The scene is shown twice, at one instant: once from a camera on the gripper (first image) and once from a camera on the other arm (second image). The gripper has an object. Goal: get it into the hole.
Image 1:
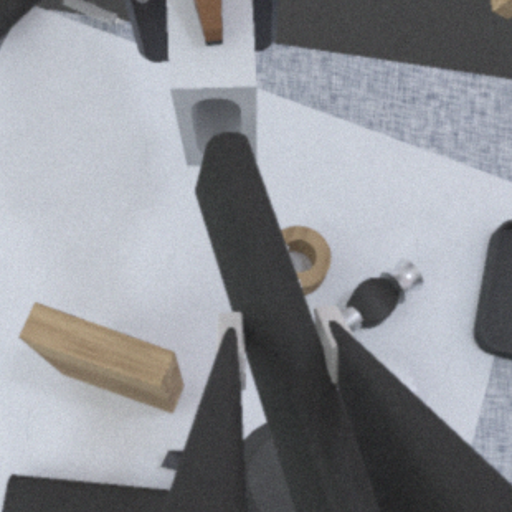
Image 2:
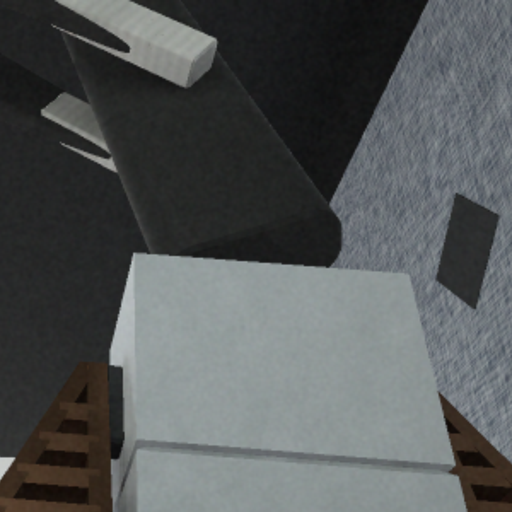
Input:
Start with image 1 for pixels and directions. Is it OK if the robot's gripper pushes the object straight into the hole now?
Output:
No. Swing the object's back end 13° to the left and 10° away from the viewer, pivoting on its tip. Turn it 18° anticlockwise, as seen from its back end. Move the object 2.1 mm toward the viewer. Then slide it straight in.

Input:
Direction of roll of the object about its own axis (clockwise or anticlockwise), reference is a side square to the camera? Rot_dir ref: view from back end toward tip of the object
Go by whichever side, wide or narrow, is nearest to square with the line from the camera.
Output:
clockwise

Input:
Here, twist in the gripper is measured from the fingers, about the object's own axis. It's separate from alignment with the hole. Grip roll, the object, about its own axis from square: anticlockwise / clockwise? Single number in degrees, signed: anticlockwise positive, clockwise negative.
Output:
-17

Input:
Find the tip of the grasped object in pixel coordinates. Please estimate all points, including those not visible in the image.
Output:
(220,166)

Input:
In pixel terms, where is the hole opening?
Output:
(218,130)

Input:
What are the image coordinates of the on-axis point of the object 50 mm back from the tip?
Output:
(263,295)

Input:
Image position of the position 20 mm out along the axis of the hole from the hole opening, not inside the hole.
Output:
(220,186)

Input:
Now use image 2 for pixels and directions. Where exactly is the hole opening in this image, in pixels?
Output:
(247,315)

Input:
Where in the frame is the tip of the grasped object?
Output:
(254,265)

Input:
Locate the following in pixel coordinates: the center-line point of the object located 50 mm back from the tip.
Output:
(181,132)

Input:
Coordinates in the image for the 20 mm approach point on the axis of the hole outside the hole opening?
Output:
(238,228)

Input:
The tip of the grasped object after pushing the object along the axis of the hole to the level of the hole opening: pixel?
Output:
(260,317)

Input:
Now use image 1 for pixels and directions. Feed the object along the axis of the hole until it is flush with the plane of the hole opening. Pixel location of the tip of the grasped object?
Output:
(218,134)
